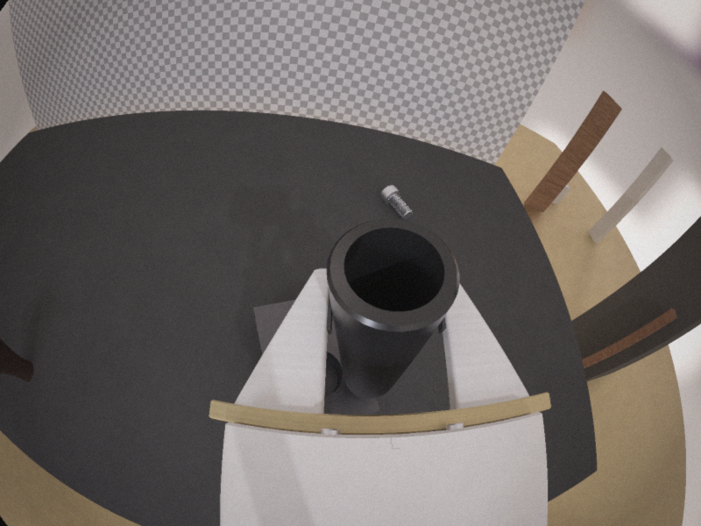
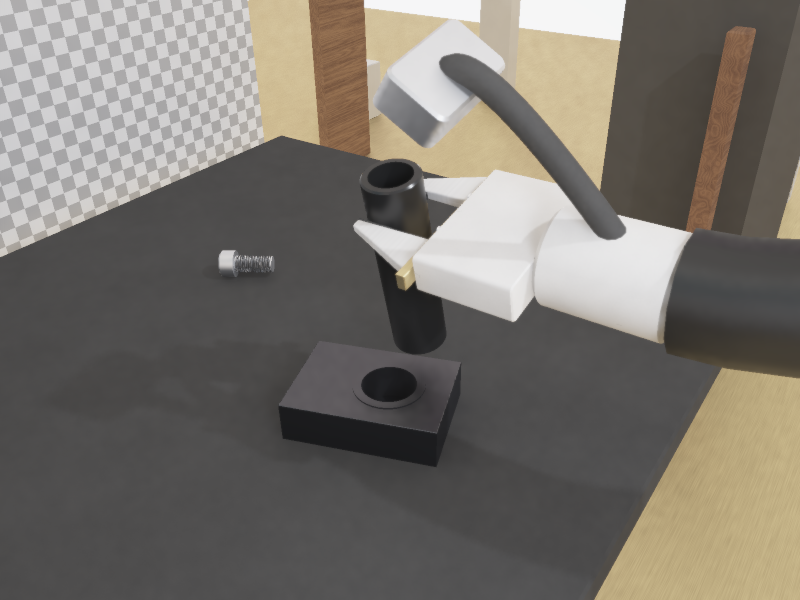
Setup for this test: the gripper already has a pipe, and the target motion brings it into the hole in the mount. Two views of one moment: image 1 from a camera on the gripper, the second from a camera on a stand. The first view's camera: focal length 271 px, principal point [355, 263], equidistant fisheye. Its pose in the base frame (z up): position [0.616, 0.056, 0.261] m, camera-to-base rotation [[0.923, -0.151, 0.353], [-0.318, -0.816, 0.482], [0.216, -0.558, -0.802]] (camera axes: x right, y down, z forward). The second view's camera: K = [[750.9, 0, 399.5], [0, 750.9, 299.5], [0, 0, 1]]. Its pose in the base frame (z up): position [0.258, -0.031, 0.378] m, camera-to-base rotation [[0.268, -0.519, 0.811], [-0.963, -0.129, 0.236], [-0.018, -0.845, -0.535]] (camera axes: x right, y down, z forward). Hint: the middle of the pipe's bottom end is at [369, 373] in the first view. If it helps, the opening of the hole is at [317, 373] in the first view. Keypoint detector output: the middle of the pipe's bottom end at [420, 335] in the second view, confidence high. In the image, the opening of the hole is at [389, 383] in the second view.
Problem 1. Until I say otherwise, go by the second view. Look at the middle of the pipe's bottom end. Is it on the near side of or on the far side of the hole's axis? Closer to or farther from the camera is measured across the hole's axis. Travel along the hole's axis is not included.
Far side

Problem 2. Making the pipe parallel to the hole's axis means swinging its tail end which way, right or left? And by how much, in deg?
7 degrees right

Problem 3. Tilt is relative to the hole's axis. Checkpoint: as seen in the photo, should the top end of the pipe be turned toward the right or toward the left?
right

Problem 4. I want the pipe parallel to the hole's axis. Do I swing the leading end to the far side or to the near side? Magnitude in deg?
10 degrees to the near side

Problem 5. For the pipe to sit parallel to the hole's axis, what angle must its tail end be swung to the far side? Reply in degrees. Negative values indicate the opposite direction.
10

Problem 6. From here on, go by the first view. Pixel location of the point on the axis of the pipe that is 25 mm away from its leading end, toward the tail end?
[371, 364]

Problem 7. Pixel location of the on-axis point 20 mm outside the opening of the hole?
[320, 367]

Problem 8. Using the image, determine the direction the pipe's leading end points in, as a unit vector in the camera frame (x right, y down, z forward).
[0.00, 0.58, 0.81]

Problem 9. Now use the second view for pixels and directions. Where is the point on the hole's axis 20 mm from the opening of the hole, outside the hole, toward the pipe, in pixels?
[388, 360]

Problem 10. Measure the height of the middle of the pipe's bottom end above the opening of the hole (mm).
21

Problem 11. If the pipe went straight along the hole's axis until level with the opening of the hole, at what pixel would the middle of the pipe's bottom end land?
[420, 359]

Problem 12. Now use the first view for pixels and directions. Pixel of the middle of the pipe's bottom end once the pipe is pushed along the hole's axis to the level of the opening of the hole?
[362, 378]

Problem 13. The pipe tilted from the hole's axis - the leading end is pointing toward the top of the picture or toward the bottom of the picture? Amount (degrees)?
1 degree down

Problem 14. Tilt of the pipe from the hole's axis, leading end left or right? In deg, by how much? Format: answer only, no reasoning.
12 degrees right

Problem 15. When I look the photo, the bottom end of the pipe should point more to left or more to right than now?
left
